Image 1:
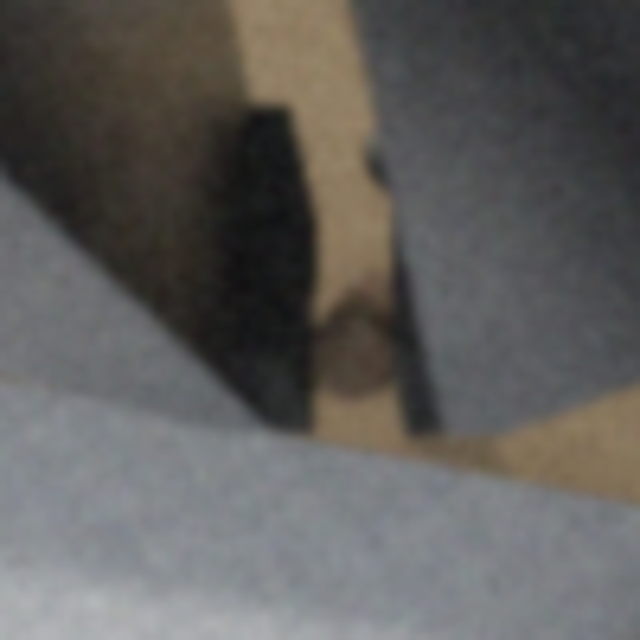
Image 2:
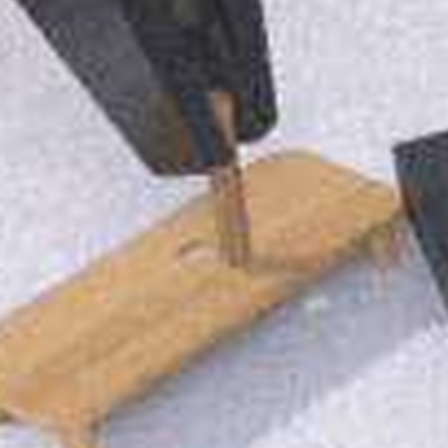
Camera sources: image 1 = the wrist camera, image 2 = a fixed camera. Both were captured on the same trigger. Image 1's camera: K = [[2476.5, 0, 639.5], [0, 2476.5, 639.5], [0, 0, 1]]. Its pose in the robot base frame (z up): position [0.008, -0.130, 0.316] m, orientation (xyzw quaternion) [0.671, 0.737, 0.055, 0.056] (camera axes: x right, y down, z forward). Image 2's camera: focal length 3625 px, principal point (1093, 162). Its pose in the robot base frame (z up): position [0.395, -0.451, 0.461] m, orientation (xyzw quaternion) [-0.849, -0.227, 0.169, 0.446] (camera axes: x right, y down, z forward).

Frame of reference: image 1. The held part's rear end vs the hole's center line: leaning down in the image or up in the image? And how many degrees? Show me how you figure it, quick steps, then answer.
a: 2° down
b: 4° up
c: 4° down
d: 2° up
Tip at (377, 307)
20 mm back along its center line: (360, 340)
If it were straight, that would be at (337, 315)
The difference has a component of 25.3 px down in the image
At about 17.69 px/mm, that's 25.3 / 17.69 = 1.4 mm
Its rear end leans asin(1.4 / 20) = 4° that way, so its tip points up in the image
So: c
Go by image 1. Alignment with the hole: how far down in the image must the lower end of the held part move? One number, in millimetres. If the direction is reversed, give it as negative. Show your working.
Tip at (377, 307), hole at (404, 156)
Gap along the axis ≈ 1.6 mm
Pushed straight in, it lands at (380, 306)
Its miss has a component of 150.5 px down in the image
Scale that way ≈ 15.55 px/mm
Offset = 150.5 / 15.55 = 9.7 mm
So: -9.7
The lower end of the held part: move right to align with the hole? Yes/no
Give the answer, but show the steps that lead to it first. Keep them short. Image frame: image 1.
Tip at (377, 307), hole at (404, 156)
Gap along the axis ≈ 1.6 mm
Pushed straight in, it lands at (380, 306)
Its miss has a component of 27.1 px left
Scale that way ≈ 15.33 px/mm
Offset = 27.1 / 15.33 = 1.8 mm
So: Yes
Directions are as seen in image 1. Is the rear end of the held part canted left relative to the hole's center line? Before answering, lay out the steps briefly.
Tip at (377, 307)
20 mm back along its center line: (360, 340)
If it were straight, that would be at (337, 315)
The difference has a component of 22.3 px right
At about 17.54 px/mm, that's 22.3 / 17.54 = 1.3 mm
Its rear end leans asin(1.3 / 20) = 4° that way, so its tip points left
So: No
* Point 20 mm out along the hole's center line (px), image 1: (369, 143)
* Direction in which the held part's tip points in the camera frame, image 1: [-0.06, -0.23, 0.97]
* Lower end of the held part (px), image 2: (236, 259)
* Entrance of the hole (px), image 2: (196, 249)
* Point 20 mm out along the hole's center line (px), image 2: (168, 142)
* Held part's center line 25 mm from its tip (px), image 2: (217, 120)
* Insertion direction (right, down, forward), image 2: [0.08, 0.83, 0.55]
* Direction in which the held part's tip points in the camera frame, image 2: [-0.01, 0.85, 0.53]
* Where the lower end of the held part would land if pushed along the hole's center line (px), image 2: (238, 267)
